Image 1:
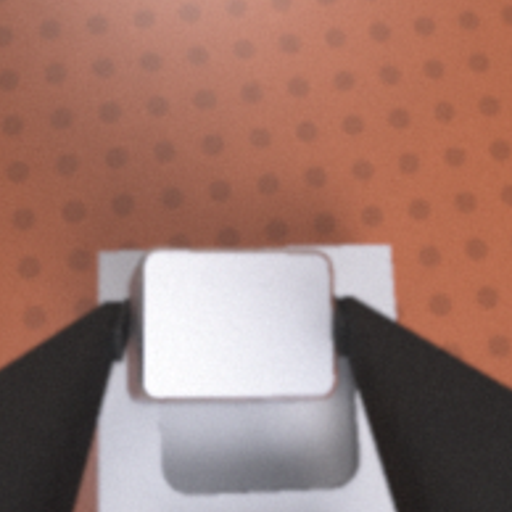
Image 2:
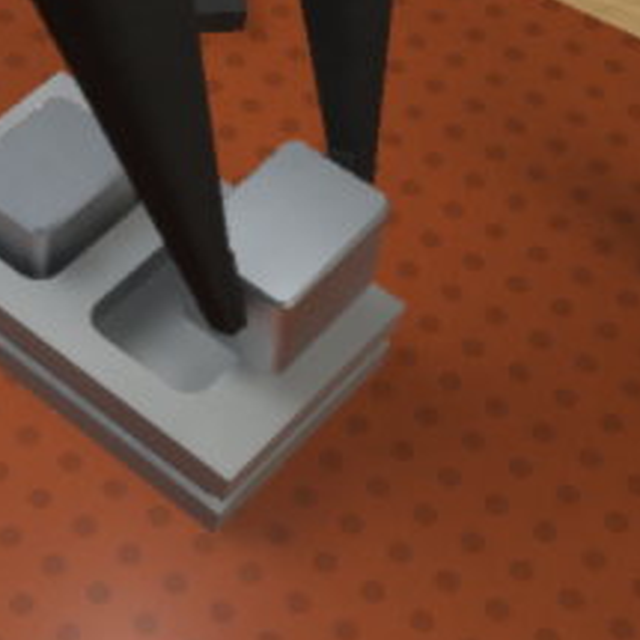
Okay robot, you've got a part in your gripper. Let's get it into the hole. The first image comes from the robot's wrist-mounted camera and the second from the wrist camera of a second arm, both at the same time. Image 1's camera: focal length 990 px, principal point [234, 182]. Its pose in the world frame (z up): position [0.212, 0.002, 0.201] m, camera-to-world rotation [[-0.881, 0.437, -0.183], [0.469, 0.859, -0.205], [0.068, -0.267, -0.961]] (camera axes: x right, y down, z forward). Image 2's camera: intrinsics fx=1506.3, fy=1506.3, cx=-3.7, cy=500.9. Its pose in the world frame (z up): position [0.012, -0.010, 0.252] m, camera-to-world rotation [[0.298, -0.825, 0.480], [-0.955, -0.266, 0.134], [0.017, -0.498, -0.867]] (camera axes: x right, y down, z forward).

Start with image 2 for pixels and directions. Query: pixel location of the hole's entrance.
[194, 305]
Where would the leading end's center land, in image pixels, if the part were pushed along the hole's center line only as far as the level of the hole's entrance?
[270, 318]
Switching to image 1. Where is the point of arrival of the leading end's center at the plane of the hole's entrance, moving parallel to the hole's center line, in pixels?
[213, 340]
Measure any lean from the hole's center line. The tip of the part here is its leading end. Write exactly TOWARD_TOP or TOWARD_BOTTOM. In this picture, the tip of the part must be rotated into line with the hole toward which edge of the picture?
TOWARD_BOTTOM
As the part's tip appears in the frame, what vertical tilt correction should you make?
Tip tilted down
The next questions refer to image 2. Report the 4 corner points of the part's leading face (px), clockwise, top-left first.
[182, 313], [281, 218], [371, 278], [272, 378]
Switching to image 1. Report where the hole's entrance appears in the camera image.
[259, 409]
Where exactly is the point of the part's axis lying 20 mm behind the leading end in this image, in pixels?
[235, 325]
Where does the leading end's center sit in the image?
[214, 336]
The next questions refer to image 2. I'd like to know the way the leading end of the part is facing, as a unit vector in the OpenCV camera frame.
[0.08, 0.45, 0.89]
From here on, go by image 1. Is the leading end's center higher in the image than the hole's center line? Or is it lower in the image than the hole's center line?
higher
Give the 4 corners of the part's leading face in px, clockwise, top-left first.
[132, 274], [293, 276], [296, 398], [131, 400]
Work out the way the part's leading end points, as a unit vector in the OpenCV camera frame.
[-0.18, 0.23, 0.96]
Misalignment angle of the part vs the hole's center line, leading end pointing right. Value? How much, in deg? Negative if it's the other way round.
-6
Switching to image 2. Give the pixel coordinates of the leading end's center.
[277, 296]
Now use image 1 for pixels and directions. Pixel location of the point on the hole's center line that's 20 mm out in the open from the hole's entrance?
[270, 404]
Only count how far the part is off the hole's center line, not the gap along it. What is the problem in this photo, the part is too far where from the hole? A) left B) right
A
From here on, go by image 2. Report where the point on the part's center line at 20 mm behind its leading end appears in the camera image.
[286, 231]
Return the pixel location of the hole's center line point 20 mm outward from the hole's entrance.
[208, 238]
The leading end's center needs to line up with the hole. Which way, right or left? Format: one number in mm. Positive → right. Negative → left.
-14.8
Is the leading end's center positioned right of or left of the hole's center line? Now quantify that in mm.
right, 14.8 mm
